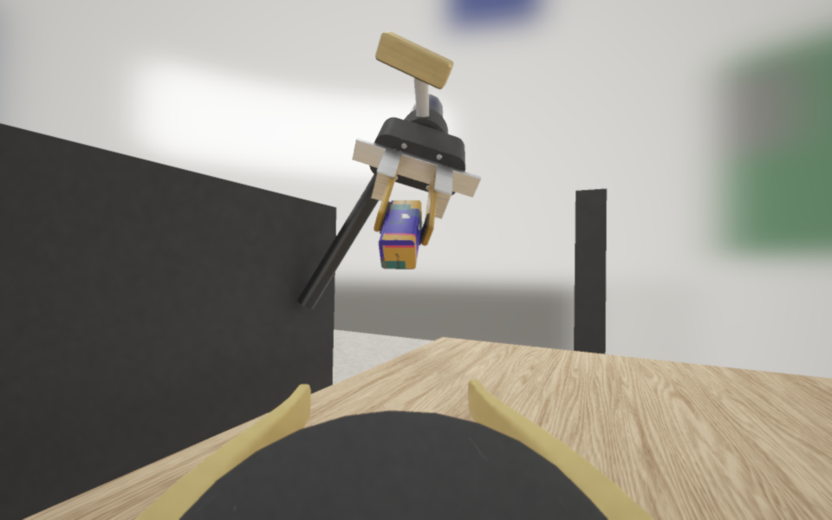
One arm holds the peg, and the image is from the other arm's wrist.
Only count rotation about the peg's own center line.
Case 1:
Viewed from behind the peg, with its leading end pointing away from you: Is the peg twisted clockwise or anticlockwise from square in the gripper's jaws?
Clockwise

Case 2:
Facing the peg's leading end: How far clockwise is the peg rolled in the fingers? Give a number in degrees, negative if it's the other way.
-19

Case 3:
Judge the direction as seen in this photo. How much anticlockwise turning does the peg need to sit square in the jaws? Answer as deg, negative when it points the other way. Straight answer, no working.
-19

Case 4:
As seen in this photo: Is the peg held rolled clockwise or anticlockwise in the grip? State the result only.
Anticlockwise
